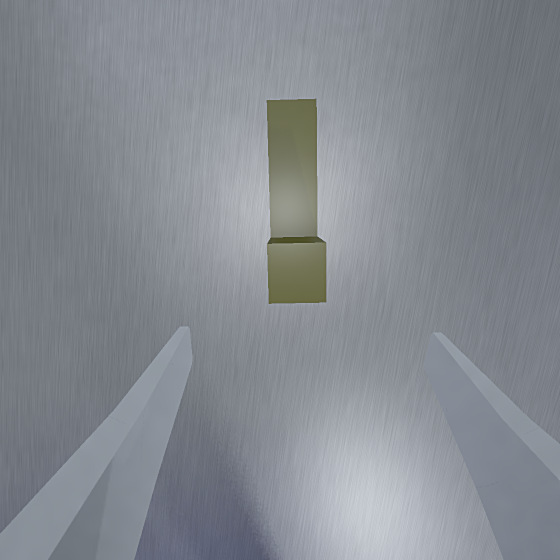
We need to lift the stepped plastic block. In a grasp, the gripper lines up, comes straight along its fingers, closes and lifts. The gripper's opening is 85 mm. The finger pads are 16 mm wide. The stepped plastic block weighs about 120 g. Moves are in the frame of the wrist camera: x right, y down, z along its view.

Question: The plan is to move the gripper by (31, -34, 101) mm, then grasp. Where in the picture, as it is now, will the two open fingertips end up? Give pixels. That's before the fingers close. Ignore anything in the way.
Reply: (278, 262) and (414, 265)

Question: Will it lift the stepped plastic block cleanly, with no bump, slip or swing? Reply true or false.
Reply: false

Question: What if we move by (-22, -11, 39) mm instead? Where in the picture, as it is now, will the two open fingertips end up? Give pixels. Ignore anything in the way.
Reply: (163, 305) and (347, 309)

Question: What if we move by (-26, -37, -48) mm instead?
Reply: (35, 221) and (395, 229)

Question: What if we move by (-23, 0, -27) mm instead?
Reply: (91, 358) and (384, 365)

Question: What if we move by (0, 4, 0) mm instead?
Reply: (191, 355) and (427, 361)

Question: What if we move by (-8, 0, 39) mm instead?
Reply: (193, 329) and (377, 334)

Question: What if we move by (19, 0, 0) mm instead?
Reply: (244, 343) and (481, 349)

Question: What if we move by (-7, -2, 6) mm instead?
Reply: (176, 334) and (402, 339)
